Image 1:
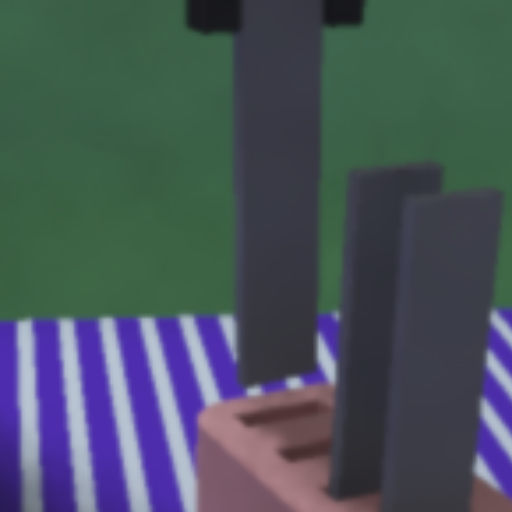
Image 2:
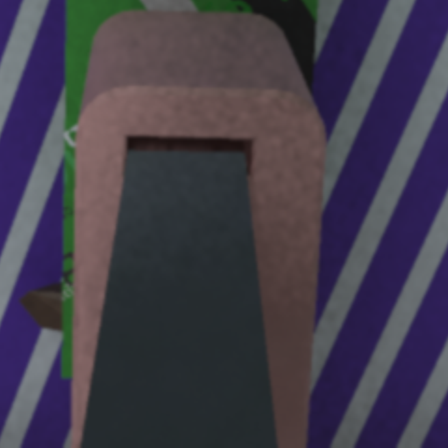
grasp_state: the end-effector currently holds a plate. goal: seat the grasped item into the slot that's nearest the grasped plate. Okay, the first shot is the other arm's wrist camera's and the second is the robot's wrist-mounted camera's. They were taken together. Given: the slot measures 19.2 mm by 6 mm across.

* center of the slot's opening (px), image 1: (283, 412)
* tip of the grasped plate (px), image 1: (277, 378)
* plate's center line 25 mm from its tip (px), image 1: (277, 260)
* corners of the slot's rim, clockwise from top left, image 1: (234, 414), (317, 398), (332, 410), (248, 426)
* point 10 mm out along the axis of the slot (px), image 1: (285, 366)
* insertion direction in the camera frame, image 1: [-0.05, 0.92, 0.40]
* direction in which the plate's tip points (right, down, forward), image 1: [-0.01, 0.91, 0.42]
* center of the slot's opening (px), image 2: (188, 157)
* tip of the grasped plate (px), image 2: (186, 162)
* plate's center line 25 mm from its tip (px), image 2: (184, 246)
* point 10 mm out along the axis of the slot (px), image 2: (191, 185)
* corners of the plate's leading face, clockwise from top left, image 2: (128, 150), (244, 152), (244, 175), (128, 173)
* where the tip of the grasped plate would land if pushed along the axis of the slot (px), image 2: (184, 144)
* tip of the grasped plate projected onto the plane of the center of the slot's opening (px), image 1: (275, 409)
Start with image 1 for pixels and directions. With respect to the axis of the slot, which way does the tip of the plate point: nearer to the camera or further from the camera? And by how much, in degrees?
further, 1°
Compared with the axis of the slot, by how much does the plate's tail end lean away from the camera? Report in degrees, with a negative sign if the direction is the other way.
-1
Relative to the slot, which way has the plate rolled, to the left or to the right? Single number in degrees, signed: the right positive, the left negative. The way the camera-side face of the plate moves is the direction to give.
2
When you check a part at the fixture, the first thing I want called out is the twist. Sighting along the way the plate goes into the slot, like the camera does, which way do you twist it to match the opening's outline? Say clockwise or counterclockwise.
clockwise
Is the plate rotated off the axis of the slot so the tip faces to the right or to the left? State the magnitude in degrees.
right, 2°
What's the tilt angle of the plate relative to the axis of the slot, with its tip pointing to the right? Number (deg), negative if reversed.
2
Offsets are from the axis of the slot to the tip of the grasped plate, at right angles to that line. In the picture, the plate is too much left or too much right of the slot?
Too much left
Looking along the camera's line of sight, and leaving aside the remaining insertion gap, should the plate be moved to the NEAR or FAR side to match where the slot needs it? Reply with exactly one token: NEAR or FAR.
NEAR
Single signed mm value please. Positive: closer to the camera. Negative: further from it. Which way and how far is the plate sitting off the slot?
-1
